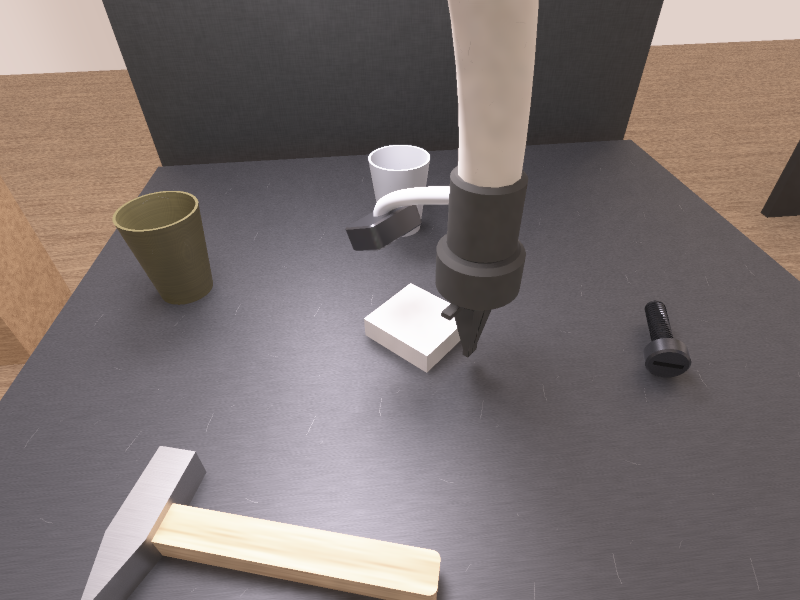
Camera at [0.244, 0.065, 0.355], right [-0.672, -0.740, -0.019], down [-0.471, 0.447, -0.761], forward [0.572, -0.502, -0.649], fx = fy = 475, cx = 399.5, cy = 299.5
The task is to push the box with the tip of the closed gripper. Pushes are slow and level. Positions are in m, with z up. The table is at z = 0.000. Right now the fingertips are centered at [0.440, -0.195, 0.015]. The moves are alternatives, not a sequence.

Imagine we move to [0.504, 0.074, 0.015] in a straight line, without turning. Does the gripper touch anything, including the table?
Yes.

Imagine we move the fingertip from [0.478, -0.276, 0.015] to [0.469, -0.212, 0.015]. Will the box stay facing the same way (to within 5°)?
No

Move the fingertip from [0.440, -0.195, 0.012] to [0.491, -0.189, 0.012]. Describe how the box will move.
It slides along with almost no turn.

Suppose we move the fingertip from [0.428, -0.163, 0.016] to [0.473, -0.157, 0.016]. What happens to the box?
It slides, and turns clockwise by about 10° (seen from above).

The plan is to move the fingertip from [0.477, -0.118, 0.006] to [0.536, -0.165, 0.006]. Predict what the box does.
It slides, and turns clockwise by about 30° (seen from above).

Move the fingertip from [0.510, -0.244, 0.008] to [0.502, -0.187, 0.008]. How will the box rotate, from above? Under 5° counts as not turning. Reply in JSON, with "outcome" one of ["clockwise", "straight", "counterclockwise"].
{"outcome": "straight"}
